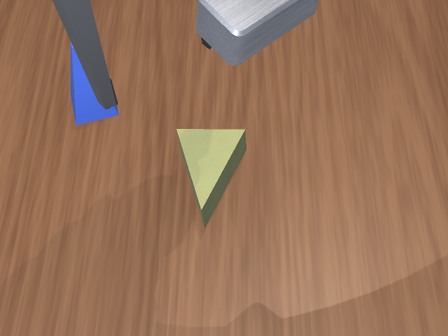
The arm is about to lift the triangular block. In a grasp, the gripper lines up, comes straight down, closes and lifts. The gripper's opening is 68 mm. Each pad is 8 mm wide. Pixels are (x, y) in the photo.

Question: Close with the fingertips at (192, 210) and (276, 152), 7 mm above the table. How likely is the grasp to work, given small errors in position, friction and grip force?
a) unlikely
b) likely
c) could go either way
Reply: b
